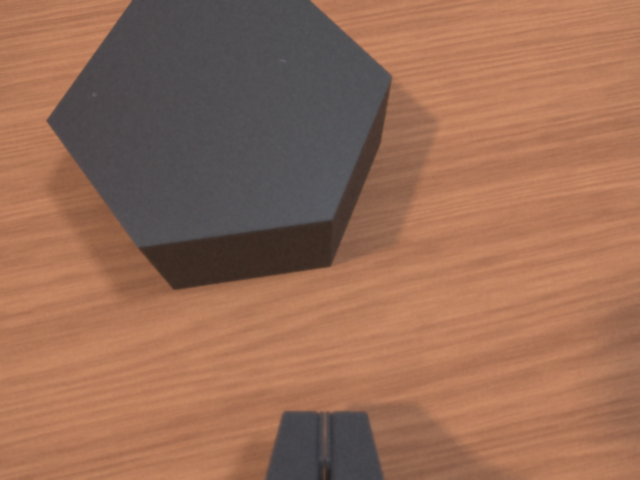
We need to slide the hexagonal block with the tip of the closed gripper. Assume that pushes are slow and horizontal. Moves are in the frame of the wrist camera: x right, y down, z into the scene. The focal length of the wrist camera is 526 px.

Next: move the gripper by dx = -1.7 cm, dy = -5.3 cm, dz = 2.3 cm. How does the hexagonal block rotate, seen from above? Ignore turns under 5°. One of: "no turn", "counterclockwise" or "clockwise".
no turn

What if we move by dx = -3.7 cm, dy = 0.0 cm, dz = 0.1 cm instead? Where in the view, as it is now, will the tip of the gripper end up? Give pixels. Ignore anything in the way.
(148, 442)

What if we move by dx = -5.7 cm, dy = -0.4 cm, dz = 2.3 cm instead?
(94, 393)

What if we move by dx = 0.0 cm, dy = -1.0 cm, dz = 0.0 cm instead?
(324, 393)

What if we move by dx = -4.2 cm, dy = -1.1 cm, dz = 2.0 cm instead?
(150, 366)
